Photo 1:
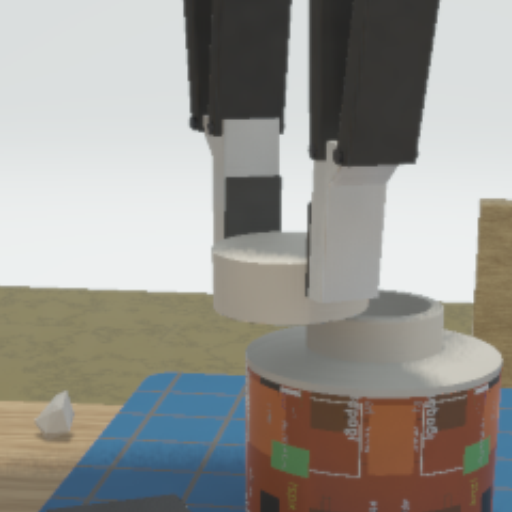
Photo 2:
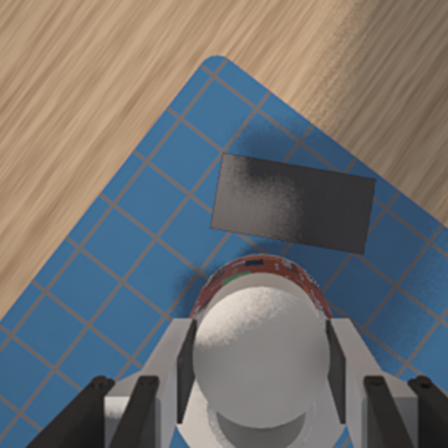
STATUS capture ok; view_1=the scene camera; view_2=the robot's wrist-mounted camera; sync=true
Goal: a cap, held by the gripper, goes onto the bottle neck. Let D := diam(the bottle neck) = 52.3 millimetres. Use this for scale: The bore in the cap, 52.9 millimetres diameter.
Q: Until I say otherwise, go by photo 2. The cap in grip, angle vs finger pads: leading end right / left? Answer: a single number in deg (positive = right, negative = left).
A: 0
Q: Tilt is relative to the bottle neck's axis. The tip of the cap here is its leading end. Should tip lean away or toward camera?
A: toward
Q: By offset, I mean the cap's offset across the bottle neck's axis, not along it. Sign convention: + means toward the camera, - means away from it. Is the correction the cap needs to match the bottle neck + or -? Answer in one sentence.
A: The correction is -.
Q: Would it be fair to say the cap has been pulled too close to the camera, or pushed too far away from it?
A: pulled
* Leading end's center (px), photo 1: (291, 305)
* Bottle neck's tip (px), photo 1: (375, 303)
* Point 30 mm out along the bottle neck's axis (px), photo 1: (378, 224)
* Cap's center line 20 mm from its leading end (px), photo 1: (290, 250)
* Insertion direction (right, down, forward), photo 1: [-0.02, 0.93, 0.36]
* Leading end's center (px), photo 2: (261, 334)
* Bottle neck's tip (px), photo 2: (261, 409)
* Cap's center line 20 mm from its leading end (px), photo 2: (261, 355)
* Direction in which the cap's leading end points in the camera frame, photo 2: [0.00, 0.05, 1.00]
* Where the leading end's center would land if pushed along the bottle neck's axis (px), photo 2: (261, 330)
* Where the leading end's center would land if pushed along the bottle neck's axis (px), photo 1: (291, 314)
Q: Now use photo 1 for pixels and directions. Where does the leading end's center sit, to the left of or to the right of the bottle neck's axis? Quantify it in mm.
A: Left, 31 mm
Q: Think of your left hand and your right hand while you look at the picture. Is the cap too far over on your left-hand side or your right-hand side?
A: It's too far over on the left-hand side.
